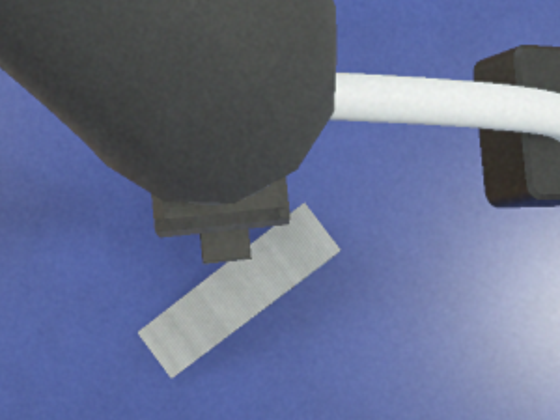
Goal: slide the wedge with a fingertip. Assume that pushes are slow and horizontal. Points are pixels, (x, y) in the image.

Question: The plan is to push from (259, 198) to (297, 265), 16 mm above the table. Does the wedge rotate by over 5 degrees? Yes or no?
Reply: Yes
